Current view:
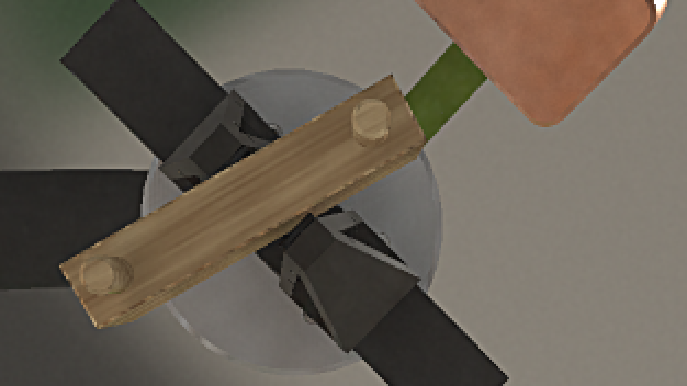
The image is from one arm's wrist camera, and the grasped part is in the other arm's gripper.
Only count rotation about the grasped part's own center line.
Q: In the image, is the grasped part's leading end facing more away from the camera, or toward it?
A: toward
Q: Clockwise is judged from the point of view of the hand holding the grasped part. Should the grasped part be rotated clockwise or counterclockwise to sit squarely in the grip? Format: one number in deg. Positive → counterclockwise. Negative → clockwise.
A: -16
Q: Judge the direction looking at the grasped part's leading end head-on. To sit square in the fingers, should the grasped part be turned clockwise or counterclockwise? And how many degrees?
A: counterclockwise, 16 degrees
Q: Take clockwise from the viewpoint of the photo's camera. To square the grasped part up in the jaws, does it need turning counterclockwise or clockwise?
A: counterclockwise
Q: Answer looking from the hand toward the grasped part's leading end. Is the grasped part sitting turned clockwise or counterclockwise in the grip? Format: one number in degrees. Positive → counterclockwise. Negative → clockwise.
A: +16
